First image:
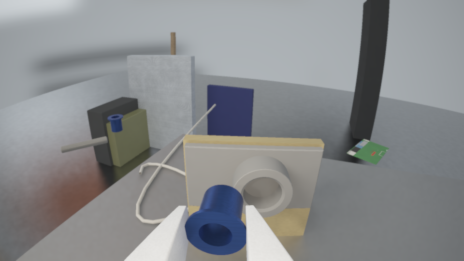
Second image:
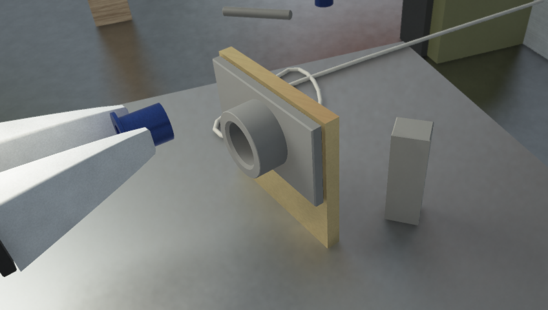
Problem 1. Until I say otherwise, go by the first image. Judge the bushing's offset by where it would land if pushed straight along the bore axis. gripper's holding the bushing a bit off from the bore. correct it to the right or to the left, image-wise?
to the right

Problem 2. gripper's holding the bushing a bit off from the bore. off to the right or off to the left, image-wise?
to the left

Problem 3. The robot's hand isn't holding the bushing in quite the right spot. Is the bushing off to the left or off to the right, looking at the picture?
It's off to the left.

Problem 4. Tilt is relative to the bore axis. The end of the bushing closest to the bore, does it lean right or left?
It leans right.

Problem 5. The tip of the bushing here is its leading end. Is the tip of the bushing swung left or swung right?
It's swung right.

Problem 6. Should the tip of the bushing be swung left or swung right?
It should be swung left.

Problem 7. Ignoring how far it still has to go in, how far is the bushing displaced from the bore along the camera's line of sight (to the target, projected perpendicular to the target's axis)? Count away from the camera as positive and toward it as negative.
-20.3 mm

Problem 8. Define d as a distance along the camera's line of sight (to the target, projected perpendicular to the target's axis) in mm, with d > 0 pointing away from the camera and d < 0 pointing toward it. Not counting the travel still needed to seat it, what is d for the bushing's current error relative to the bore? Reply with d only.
-20.3
